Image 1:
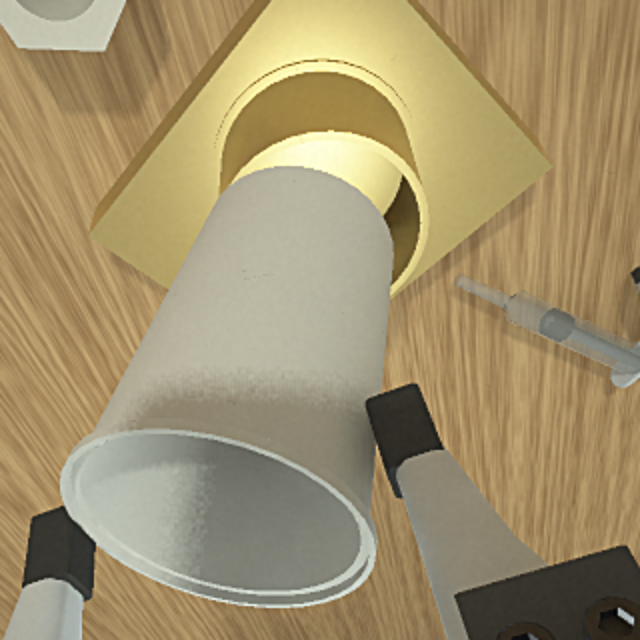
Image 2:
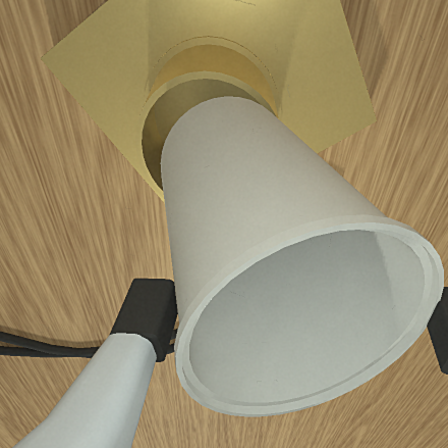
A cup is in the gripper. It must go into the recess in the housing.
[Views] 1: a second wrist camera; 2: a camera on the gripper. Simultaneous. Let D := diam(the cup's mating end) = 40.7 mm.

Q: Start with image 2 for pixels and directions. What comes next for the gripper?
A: Tilt the cup's back end 13.3° left, pivoting on its tip. Move the cup 5.3 mm left and 1.1 mm to the near side. Then push it straight in.
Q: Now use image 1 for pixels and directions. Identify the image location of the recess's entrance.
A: (321, 236)
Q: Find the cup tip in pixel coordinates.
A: (298, 252)
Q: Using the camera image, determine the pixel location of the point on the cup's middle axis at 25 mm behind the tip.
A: (274, 332)
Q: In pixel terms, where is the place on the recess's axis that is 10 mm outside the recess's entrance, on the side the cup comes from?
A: (324, 262)
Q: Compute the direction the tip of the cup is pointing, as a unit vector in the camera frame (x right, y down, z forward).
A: [0.22, -0.79, 0.58]
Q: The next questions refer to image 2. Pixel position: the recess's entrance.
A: (211, 154)
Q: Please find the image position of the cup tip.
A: (227, 168)
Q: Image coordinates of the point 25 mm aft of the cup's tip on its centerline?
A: (249, 210)
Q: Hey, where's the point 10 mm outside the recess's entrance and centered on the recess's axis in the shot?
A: (210, 169)
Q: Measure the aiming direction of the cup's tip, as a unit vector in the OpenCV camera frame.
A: [-0.29, -0.70, 0.66]
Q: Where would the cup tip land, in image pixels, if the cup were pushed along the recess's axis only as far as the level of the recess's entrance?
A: (227, 159)
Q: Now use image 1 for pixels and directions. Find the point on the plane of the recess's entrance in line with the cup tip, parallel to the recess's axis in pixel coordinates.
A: (297, 237)
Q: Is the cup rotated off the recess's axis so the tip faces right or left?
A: Right
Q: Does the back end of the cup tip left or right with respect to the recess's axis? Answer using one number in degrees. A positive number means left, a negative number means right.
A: 13.0
